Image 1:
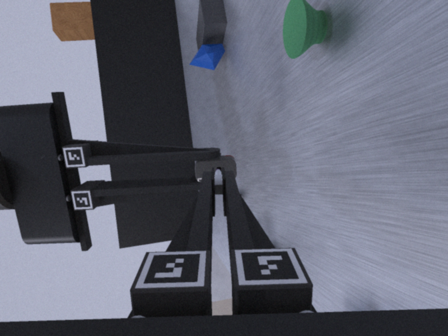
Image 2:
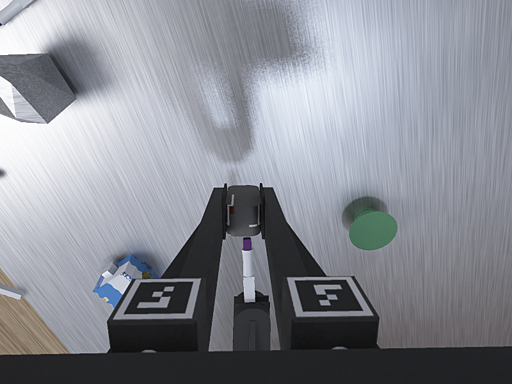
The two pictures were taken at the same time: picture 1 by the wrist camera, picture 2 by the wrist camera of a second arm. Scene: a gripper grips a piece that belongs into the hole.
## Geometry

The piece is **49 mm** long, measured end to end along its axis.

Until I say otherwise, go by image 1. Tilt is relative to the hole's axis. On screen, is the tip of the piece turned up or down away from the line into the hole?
down

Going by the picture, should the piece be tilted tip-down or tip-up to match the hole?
tip-up

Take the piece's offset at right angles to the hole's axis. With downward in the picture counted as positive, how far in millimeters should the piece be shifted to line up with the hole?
+1 mm

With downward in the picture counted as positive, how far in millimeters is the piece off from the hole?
-1 mm

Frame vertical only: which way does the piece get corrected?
Toward the bottom
